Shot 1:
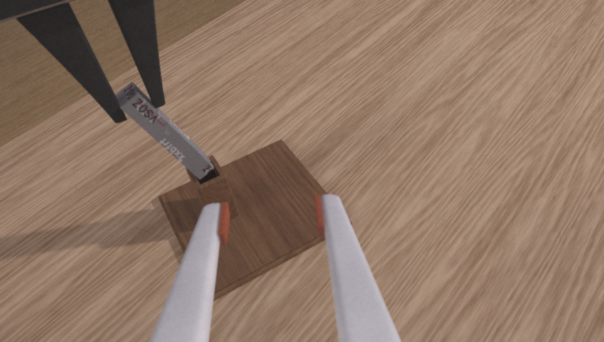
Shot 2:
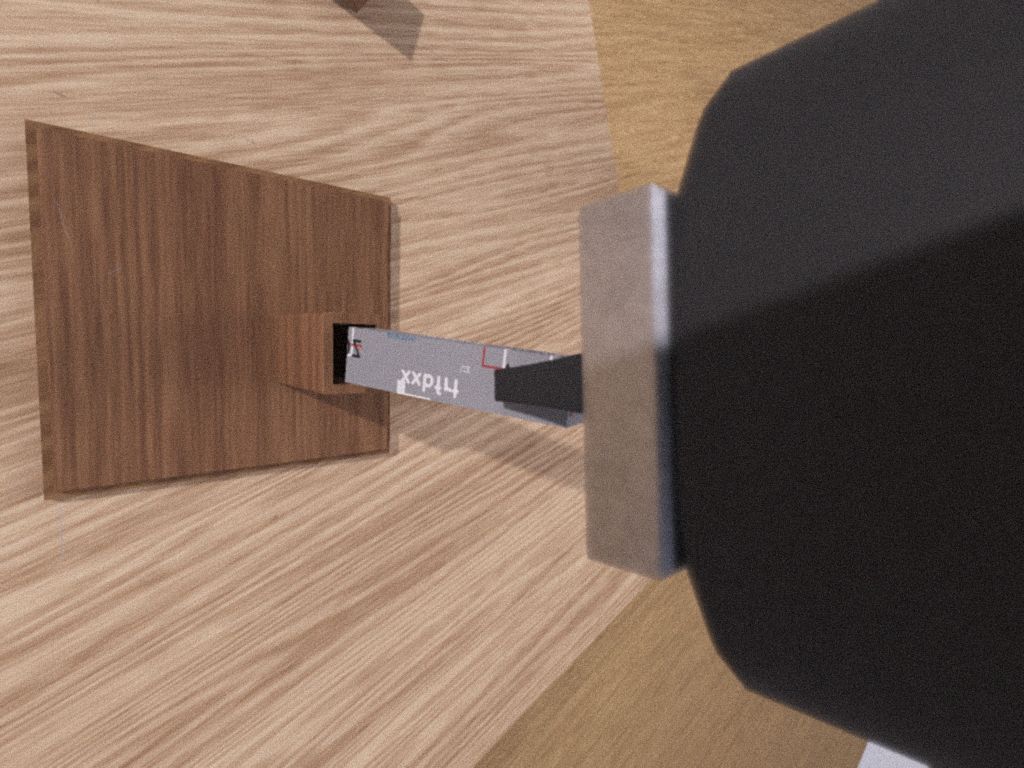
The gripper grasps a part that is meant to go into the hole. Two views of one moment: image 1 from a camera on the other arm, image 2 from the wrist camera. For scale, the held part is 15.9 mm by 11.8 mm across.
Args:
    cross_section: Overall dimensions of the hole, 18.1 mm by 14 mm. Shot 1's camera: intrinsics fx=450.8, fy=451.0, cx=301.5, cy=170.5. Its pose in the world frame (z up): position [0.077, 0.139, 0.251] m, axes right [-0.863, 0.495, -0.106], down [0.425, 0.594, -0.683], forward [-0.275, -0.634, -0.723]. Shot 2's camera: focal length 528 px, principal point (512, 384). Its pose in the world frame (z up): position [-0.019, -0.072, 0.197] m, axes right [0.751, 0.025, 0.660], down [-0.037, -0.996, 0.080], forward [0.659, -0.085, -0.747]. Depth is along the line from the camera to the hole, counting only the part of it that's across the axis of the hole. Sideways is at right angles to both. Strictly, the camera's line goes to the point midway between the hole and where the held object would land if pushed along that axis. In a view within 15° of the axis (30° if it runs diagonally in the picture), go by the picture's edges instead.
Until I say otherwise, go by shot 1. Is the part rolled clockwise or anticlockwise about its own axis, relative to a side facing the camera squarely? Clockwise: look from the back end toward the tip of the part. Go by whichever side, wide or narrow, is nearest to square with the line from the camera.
Clockwise

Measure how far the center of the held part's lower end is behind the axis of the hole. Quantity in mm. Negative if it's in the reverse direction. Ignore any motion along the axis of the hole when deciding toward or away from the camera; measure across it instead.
0

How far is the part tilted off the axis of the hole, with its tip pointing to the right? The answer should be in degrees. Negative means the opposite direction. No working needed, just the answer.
20.2

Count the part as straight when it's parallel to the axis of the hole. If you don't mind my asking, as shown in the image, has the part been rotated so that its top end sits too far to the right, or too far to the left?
Its top end sits 20.2° too far to the left.
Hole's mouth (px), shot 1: (205, 171)
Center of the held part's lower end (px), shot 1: (203, 167)
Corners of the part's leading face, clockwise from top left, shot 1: (192, 166), (206, 154), (214, 168), (199, 179)
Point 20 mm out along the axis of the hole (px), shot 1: (196, 149)
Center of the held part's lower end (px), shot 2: (361, 354)
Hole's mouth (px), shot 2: (355, 354)
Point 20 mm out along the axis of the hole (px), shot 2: (387, 356)
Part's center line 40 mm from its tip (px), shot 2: (474, 374)
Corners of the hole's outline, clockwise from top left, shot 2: (332, 322), (376, 324), (376, 383), (332, 384)
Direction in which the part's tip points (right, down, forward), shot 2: [-0.87, -0.15, 0.47]
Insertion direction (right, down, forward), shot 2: [-0.66, -0.08, 0.75]
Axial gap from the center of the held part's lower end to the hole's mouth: 4 mm
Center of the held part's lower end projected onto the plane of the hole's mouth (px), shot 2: (355, 354)
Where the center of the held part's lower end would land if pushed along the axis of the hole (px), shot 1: (205, 171)
